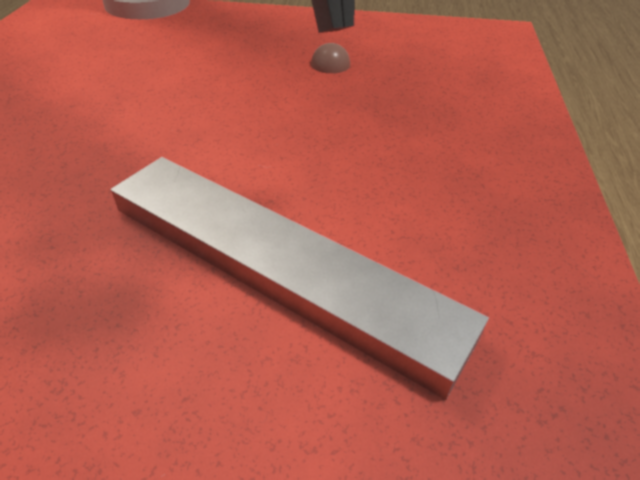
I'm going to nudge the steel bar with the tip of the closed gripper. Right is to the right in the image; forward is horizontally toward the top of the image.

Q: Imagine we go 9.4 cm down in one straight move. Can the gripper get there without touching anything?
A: Yes
